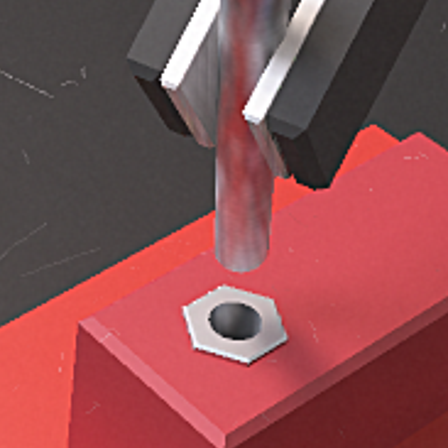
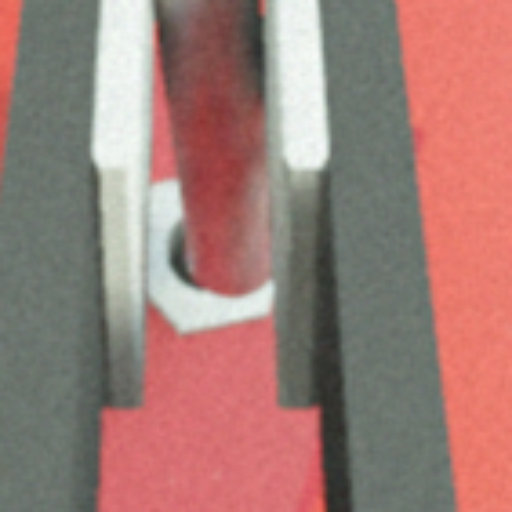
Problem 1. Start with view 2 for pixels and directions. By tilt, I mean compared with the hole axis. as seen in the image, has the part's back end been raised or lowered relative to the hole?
it's been raised.
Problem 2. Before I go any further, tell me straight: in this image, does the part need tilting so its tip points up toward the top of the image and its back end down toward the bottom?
Yes
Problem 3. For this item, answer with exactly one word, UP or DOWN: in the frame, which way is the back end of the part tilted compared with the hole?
UP
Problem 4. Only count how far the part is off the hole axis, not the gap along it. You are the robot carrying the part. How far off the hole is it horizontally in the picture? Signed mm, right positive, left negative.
+2 mm
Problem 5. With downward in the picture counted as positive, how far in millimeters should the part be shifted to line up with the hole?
-2 mm
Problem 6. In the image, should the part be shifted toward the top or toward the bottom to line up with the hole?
Toward the top
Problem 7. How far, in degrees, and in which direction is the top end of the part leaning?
2.9° to the left
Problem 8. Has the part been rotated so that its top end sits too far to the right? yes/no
no
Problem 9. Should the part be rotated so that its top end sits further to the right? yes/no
yes
